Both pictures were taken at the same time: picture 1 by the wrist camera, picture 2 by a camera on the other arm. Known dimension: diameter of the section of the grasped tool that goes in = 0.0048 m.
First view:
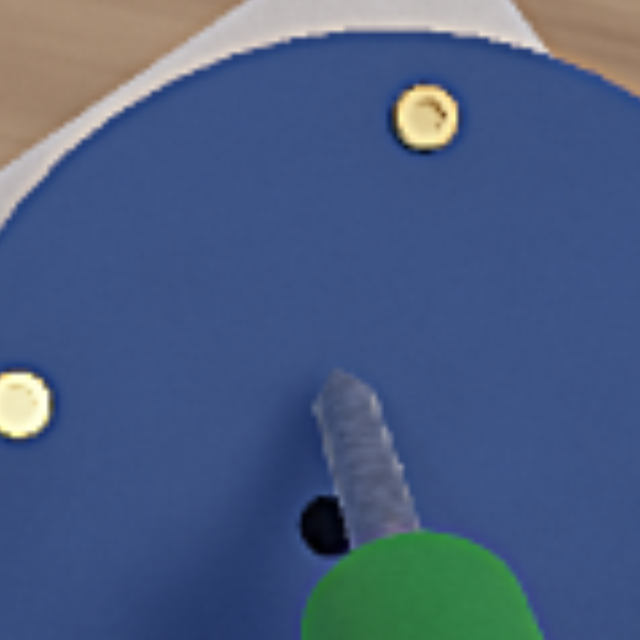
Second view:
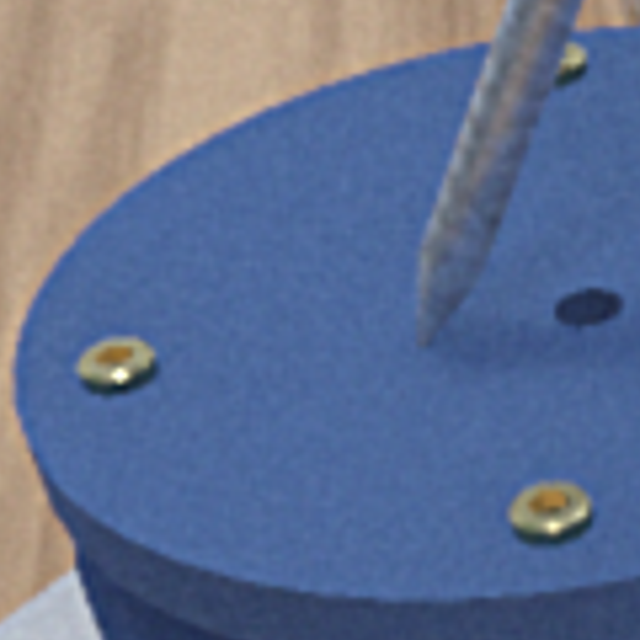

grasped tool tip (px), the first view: (335, 371)
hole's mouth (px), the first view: (331, 525)
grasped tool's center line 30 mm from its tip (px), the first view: (388, 547)
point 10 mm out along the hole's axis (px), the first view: (359, 523)
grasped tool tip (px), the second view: (421, 346)
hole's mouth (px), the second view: (588, 307)
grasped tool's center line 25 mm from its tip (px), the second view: (529, 45)
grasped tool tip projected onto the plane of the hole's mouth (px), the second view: (422, 349)
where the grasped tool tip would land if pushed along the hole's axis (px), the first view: (334, 371)

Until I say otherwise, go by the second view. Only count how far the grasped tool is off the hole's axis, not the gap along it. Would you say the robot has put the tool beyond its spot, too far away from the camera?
No

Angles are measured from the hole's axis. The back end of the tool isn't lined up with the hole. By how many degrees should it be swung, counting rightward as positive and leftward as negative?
-29°

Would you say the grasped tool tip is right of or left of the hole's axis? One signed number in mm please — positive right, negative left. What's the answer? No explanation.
-12.6

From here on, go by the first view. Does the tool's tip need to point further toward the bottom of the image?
Yes

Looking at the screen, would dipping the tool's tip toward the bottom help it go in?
Yes
